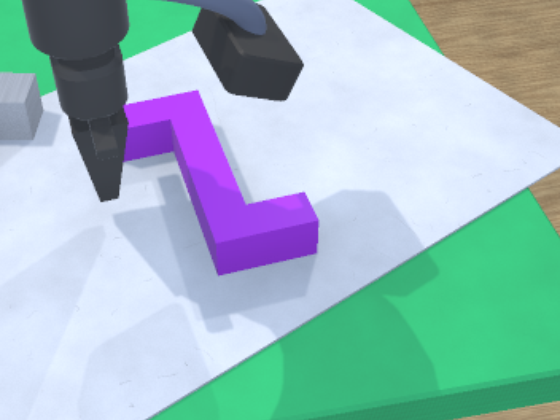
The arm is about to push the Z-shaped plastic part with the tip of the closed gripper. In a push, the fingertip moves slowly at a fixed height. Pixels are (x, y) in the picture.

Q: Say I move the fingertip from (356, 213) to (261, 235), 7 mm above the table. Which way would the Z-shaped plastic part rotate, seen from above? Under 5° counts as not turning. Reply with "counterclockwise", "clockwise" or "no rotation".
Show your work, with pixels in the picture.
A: In the picture, it goes mostly left.
The center of mass is at (207, 176). Projected to the push's height, it's at (207, 183).
The push's line passes below the center of mass.
Pushing left, below the center of mass, turns it clockwise.
Answer: clockwise
